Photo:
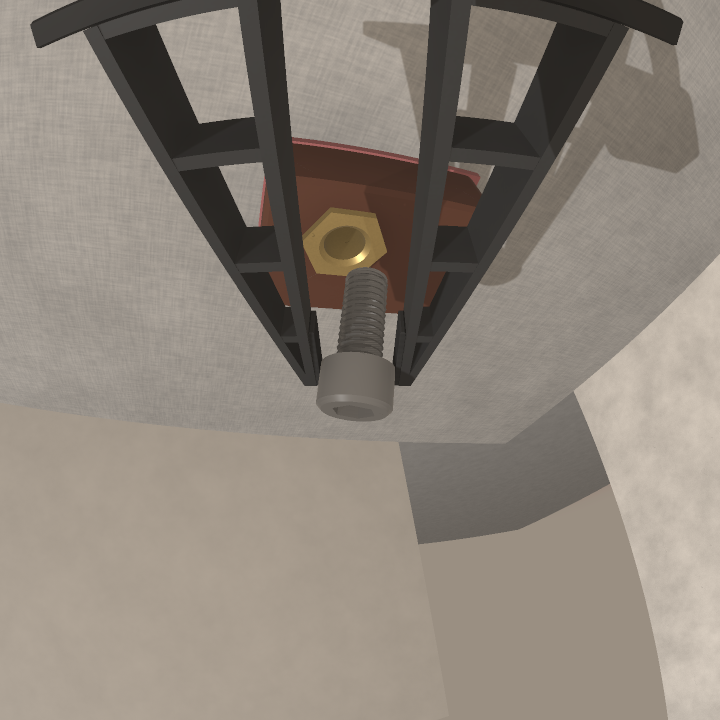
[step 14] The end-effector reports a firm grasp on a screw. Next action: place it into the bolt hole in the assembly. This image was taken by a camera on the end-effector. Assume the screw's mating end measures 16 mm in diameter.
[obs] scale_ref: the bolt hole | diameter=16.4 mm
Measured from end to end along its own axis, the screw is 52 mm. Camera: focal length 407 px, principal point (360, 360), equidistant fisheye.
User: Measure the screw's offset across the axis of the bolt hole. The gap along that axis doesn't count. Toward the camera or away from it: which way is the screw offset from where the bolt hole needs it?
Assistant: Away
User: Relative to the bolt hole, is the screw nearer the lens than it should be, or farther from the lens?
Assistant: Farther
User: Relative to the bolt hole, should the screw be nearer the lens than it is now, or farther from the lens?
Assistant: Nearer
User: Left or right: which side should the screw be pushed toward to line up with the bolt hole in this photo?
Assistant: left
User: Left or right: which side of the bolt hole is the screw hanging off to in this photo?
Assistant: right
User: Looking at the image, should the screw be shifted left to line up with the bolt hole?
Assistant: Yes
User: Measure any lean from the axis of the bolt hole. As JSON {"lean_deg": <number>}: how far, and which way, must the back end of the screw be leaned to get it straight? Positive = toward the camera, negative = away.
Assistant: {"lean_deg": 10}
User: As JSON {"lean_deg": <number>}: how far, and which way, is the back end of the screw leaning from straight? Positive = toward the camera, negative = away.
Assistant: {"lean_deg": -10}
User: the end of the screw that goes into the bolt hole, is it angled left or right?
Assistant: right
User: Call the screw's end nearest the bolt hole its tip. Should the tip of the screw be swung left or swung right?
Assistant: It should be swung left.
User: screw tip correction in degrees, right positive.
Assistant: -14
